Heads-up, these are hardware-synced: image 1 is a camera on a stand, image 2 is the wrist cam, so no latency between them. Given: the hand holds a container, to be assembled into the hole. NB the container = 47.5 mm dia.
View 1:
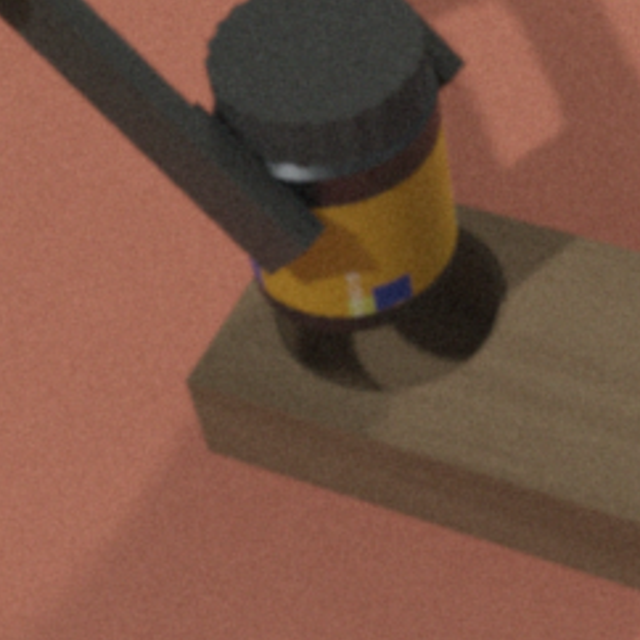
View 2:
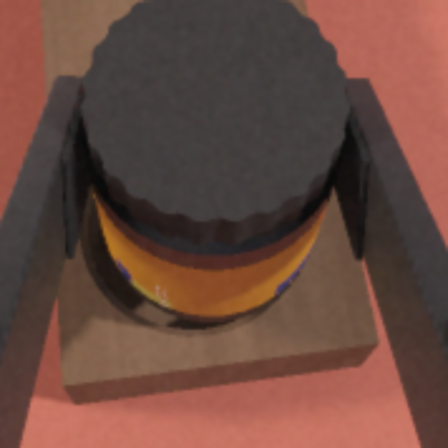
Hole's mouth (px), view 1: [390, 299]
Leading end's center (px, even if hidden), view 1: [356, 259]
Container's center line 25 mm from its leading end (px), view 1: [341, 182]
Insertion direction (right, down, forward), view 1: [0.07, 0.59, 0.81]
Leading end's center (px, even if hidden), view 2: [209, 218]
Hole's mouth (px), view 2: [193, 220]
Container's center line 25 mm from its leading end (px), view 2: [211, 178]
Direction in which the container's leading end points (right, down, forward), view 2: [-0.01, 0.49, 0.87]
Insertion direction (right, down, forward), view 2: [-0.01, 0.49, 0.87]
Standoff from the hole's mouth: 15.4 mm
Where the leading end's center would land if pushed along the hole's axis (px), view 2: [208, 239]
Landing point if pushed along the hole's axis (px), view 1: [365, 303]
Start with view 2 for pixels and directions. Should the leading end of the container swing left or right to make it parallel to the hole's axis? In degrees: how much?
0°
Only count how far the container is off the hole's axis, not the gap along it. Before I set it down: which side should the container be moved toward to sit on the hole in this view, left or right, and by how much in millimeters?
Left, 3.9 millimeters
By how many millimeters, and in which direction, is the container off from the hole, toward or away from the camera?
4.7 mm toward the camera
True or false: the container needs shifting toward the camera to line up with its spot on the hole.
False
